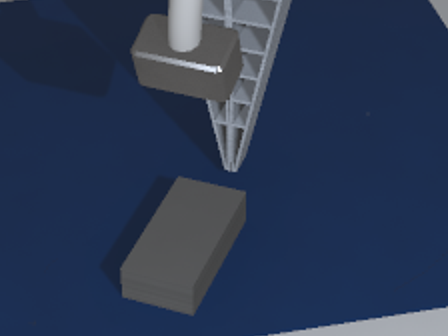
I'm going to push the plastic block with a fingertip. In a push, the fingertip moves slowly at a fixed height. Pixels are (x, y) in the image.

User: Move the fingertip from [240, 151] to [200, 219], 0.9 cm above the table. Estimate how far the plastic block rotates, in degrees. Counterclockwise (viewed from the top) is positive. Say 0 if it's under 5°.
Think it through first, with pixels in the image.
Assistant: In the image, it goes mostly down.
The center of mass is at [185, 243].
The push's line passes through the center of mass.
Pushing down, through the center of mass, slides it with almost no turn.
Answer: 0
